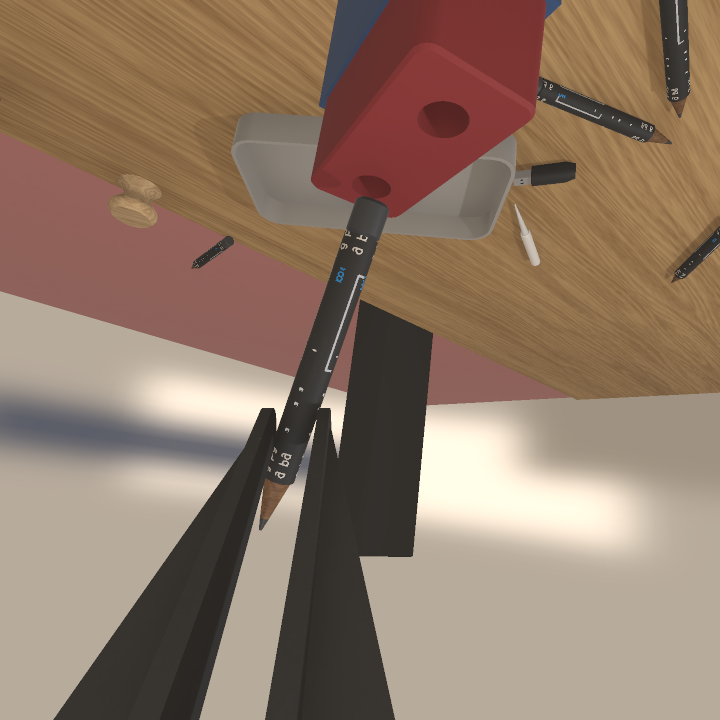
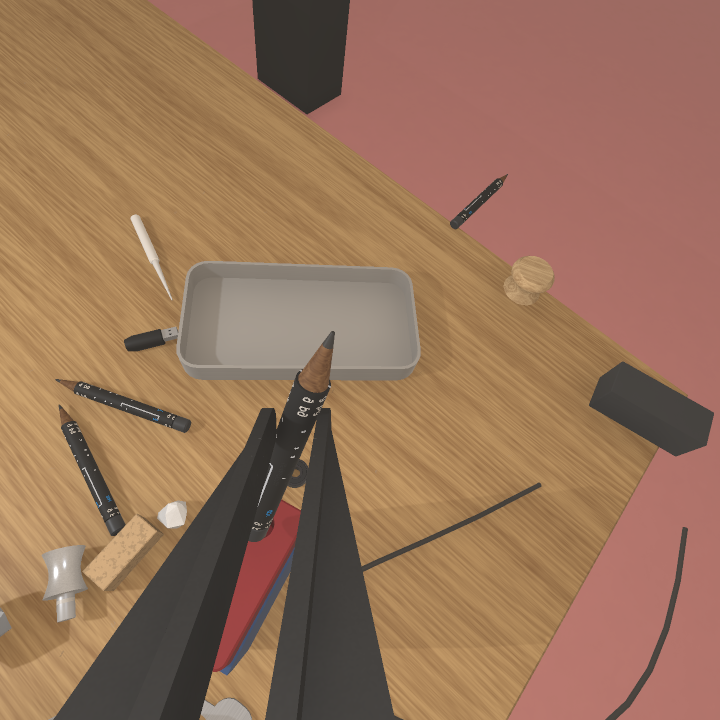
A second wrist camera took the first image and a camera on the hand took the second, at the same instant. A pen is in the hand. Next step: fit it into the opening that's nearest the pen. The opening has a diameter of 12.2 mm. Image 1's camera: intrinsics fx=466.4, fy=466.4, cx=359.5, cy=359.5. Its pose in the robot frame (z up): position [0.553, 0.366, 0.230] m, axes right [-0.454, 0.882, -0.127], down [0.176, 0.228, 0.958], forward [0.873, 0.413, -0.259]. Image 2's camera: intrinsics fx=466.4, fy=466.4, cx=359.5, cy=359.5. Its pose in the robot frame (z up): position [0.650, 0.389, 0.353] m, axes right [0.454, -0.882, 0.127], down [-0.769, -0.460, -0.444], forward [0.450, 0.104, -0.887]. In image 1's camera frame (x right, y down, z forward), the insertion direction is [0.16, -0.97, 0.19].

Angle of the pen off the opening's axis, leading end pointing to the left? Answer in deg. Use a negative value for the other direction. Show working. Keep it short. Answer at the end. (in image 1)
Leading end at (373, 202)
50 mm back along its center line: (318, 361)
If it were straight, that would be at (345, 368)
The difference has a component of 28.7 px to the left
At about 3.47 px/mm, that's 28.7 / 3.47 = 8.3 mm
Its tail end leans asin(8.3 / 50) = 10° that way, so its leading end points to the right
Final answer: -10

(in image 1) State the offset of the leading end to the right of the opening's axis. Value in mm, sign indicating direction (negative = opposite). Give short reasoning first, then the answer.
Leading end at (373, 202), opening at (371, 187)
Gap along the axis ≈ 7.1 mm
Pushed straight in, it lands at (377, 180)
Its miss has a component of 5.1 px to the right
Scale that way ≈ 3.34 px/mm
Offset = 5.1 / 3.34 = 1.5 mm
Final answer: +1.5

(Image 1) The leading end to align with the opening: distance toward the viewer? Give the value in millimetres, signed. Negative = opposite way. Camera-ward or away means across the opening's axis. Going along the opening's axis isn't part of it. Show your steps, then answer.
Leading end at (373, 202), opening at (371, 187)
Gap along the axis ≈ 7.1 mm
Pushed straight in, it lands at (377, 180)
Its miss has a component of 8.0 px toward the viewer
Scale that way ≈ 1.87 px/mm
Offset = 8.0 / 1.87 = 4.3 mm
Final answer: -4.3

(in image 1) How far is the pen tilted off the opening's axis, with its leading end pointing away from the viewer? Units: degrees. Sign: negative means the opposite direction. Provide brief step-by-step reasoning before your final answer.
If it were straight, the pen would be seen about 60° from end-on
It's seen about 79° from end-on
Its tail end leans 79 - 60 = 19° away from the viewer, so its leading end points toward the viewer
Final answer: -19

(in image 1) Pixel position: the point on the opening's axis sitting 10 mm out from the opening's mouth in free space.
(365, 217)

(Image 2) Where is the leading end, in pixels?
(253, 530)

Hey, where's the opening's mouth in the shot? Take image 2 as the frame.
(259, 523)

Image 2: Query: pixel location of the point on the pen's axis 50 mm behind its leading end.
(282, 459)

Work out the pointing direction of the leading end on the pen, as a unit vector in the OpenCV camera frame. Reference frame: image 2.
[-0.33, 0.71, 0.62]

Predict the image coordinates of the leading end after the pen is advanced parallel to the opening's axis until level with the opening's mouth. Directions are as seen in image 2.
(254, 534)

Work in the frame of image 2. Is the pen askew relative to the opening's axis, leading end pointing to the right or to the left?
left

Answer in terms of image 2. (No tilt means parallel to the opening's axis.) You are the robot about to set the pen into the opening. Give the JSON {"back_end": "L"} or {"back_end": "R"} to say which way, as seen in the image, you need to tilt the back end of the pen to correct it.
{"back_end": "L"}
